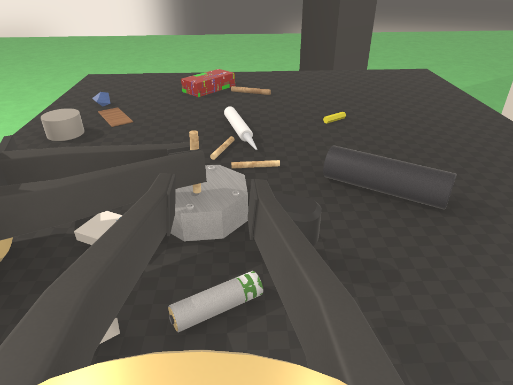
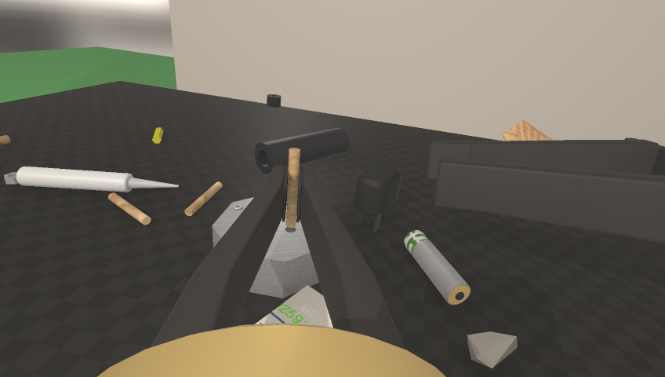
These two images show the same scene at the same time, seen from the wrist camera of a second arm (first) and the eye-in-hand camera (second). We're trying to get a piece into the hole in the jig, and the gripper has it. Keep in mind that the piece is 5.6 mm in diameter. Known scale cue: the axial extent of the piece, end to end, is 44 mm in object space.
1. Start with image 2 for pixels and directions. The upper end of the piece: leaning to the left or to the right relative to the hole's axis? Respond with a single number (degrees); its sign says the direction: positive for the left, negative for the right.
+1
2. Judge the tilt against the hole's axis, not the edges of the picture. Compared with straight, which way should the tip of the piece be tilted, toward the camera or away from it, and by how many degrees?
Away from the camera, 2°
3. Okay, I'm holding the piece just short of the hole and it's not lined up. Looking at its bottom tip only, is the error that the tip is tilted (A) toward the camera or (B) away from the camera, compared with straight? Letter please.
A
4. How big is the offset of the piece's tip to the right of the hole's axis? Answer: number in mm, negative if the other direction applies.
+0.1
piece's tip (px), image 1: (197, 191)
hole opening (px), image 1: (194, 193)
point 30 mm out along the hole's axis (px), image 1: (190, 155)
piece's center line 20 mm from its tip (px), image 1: (195, 165)
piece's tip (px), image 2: (291, 225)
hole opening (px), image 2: (290, 229)
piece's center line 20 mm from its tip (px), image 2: (292, 192)
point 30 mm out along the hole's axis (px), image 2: (293, 180)
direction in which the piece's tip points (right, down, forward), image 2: [-0.09, 0.92, 0.39]
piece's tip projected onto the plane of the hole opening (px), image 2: (290, 227)
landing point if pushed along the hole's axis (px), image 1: (197, 193)
